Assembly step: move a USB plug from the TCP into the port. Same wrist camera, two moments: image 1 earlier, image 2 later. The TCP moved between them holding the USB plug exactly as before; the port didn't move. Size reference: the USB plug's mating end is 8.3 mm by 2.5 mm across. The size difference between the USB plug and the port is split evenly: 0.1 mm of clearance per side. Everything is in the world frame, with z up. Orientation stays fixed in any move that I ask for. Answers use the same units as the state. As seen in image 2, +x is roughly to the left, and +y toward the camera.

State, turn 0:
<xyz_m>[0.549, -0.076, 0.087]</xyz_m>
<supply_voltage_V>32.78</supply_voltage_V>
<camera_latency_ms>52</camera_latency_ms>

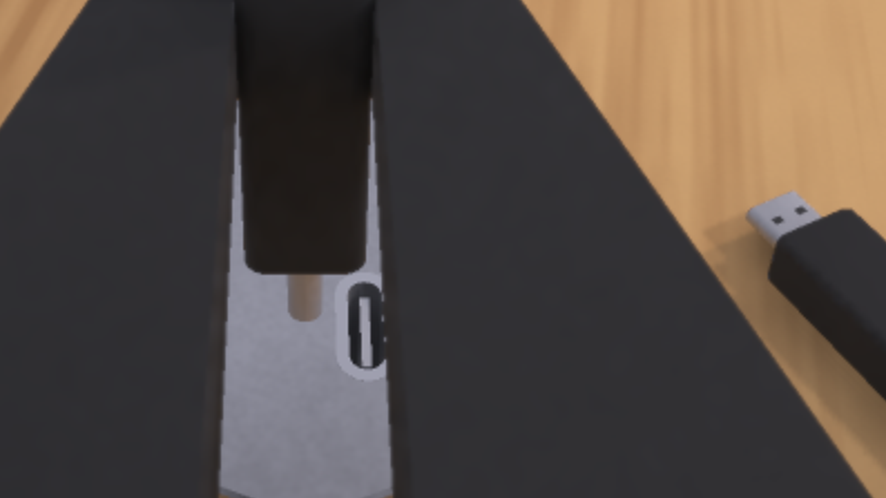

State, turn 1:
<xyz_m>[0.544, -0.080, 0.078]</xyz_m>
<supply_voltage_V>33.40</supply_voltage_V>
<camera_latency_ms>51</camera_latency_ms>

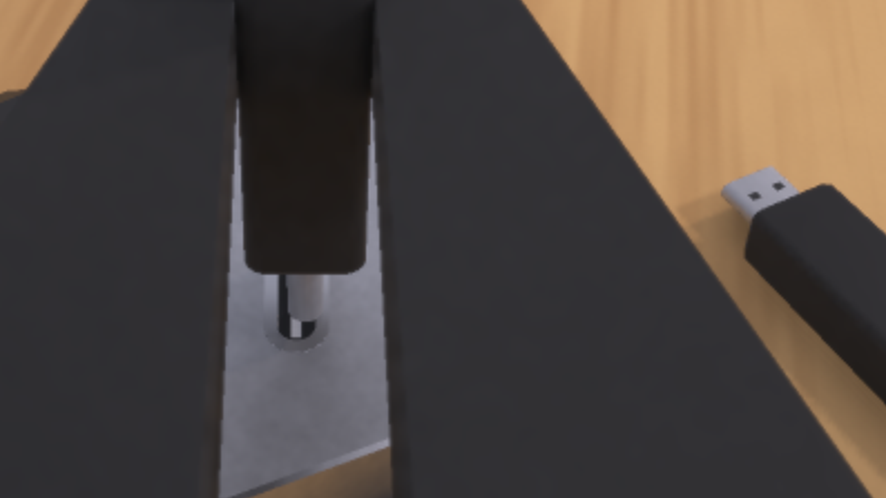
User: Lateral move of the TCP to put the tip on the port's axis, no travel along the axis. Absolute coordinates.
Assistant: [0.545, -0.080, 0.078]
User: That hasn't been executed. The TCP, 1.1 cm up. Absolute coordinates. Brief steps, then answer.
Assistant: Now at [0.544, -0.080, 0.078]
Move by [0.000, 0.000, 0.011]
x: 0.544 + 0.000 = 0.544
y: -0.080 + 0.000 = -0.080
z: 0.078 + 0.011 = 0.089
Answer: [0.544, -0.080, 0.089]
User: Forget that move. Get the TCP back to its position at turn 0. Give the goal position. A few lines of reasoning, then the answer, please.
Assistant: Now at [0.544, -0.080, 0.078]
Move by [0.005, 0.004, 0.009]
x: 0.544 + 0.005 = 0.549
y: -0.080 + 0.004 = -0.076
z: 0.078 + 0.009 = 0.087
Answer: [0.549, -0.076, 0.087]
